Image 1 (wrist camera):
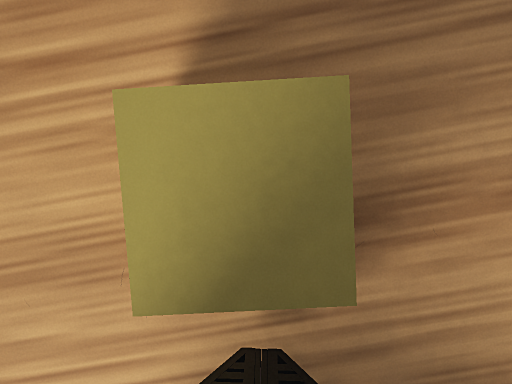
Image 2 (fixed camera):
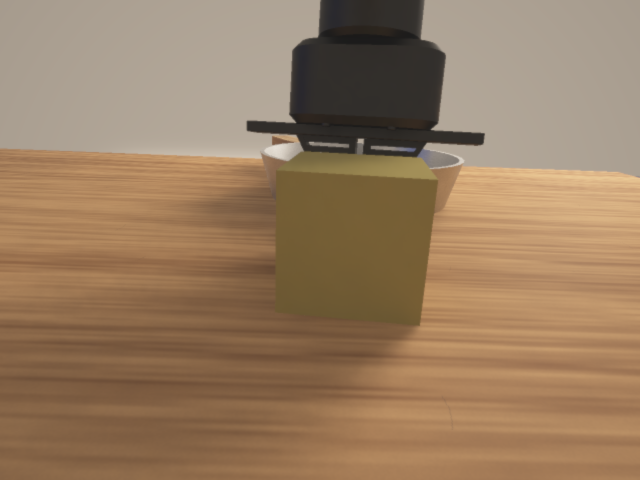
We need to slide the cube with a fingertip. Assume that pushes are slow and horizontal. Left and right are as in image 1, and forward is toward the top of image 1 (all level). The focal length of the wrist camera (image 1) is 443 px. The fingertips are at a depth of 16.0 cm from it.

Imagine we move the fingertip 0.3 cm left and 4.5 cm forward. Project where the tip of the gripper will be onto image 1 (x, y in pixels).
(252, 233)

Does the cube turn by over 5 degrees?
No.
